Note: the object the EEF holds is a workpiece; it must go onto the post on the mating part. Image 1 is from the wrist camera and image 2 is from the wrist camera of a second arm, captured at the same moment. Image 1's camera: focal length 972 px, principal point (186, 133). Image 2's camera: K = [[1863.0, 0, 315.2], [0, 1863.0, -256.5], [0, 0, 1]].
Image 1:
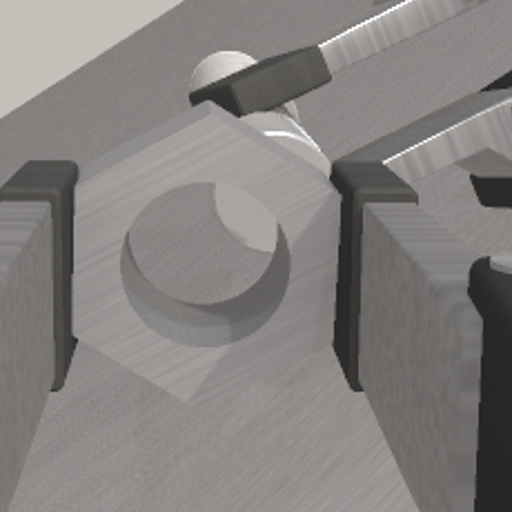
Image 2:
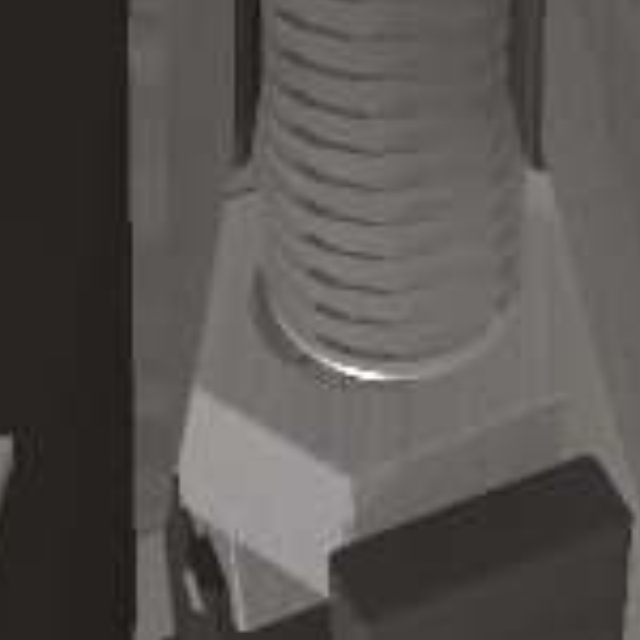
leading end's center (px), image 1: (203, 232)
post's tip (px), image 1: (274, 194)
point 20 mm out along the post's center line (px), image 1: (288, 225)
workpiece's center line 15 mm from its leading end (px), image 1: (205, 261)
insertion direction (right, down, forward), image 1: [0.00, -0.14, 0.99]
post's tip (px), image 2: (394, 282)
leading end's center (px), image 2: (371, 293)
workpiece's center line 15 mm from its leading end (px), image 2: (375, 412)
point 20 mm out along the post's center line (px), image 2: (397, 457)
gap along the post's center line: 0.013 m
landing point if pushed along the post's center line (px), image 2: (368, 177)
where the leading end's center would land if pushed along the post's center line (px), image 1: (201, 210)
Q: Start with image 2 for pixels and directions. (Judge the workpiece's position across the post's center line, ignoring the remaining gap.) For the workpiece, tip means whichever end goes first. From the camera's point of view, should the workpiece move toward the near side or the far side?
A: Toward the near side.
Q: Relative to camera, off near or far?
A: Far
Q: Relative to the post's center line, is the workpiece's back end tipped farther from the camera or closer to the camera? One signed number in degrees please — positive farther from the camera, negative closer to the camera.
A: 0.0
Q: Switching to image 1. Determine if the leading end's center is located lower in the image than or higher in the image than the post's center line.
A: lower
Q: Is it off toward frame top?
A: No
